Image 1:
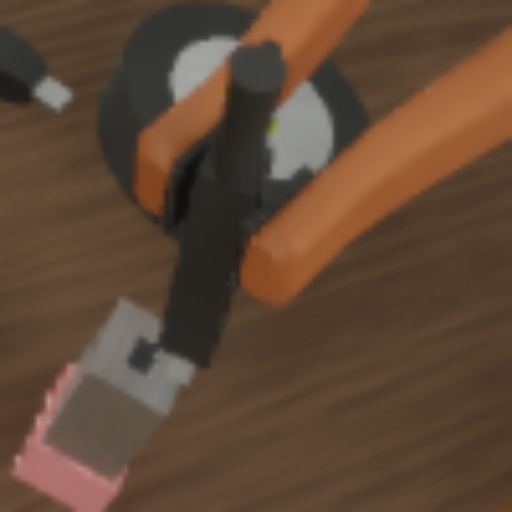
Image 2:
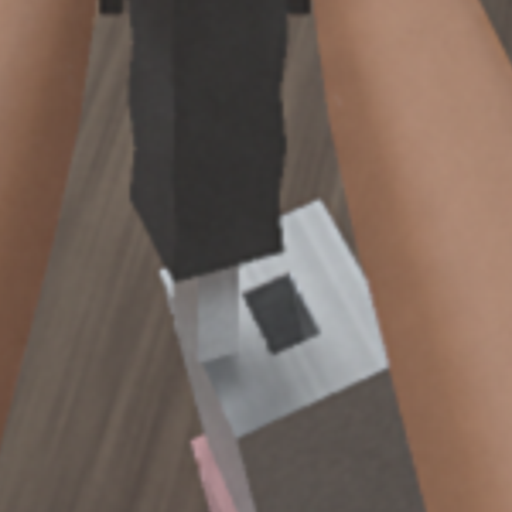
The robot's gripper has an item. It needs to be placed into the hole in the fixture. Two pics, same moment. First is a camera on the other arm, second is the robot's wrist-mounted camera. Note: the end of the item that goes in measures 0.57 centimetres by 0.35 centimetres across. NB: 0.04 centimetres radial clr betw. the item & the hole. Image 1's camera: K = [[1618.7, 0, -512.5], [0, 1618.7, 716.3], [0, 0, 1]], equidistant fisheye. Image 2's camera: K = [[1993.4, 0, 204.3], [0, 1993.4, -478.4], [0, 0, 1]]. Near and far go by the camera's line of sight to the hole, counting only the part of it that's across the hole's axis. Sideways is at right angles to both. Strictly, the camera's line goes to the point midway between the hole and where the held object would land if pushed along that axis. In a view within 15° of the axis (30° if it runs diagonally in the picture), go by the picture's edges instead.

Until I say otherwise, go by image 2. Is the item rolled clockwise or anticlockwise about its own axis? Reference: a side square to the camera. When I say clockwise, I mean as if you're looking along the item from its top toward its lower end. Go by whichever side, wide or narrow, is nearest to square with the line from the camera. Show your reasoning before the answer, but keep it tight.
Across its lower end, its midline runs from (185, 339) to (225, 328)
Square to the camera, that would run from (183, 333) to (227, 333)
So it's rolled about 21° anticlockwise
Answer: anticlockwise
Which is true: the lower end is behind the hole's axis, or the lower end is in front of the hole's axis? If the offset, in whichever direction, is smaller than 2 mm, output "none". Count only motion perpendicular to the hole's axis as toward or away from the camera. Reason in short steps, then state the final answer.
Image 2: lower end at (205, 333), hole at (280, 312)
Image 1: lower end at (181, 368), hole at (143, 355)
Let g be the gap along the axis, d the offset away from image 2's camera, and s the offset to the right in image 2
s ≈ -6.2 mm
In image 2 it looks -0.2 mm out along the axis: 0.6 g + 0.8 d + 0.02 s = -0.2
In image 1 it looks 2.1 mm out along the axis: 0.63 g - 0.78 d + 0.02 s = 2.1
Solving: g = 1.8 mm, d = -1.4 mm
Answer: none
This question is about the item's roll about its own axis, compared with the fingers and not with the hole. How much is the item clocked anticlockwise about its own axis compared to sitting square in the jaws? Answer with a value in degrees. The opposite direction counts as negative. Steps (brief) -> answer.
Across its lower end, its midline runs from (185, 339) to (225, 328)
Square in the fingers, that would run from (183, 333) to (227, 333)
So it's rolled about 21° anticlockwise
Answer: 21
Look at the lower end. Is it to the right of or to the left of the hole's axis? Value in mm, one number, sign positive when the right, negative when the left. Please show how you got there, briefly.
Lower end at (205, 333), hole at (280, 312)
Gap along the axis ≈ 1.8 mm
Pushed straight in, it lands at (209, 347)
Its miss has a component of 77.7 px to the left
Scale that way ≈ 12.53 px/mm
Offset = 77.7 / 12.53 = 6.2 mm
Answer: -6.2
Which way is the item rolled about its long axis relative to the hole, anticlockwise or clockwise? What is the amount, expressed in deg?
0°
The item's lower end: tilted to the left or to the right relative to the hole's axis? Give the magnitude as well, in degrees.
left, 11°
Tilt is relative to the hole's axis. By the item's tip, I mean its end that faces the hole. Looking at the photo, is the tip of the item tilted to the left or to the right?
To the left.
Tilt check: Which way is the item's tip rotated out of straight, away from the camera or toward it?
The tip is rotated 9° toward the camera.
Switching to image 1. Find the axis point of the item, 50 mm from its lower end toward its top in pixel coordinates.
(230, 183)
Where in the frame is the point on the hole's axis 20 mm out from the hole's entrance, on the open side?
(190, 289)
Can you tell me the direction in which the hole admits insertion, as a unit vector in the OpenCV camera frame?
[-0.01, 0.31, 0.95]
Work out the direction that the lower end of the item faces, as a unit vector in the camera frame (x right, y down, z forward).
[0.24, 0.31, 0.92]
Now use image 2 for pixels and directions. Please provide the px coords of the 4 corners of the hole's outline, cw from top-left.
(241, 293), (288, 271), (320, 332), (272, 355)
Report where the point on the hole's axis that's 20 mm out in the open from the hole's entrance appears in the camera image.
(242, 145)
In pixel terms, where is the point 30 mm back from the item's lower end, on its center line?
(205, 14)
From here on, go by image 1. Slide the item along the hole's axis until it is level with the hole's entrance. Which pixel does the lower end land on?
(177, 374)
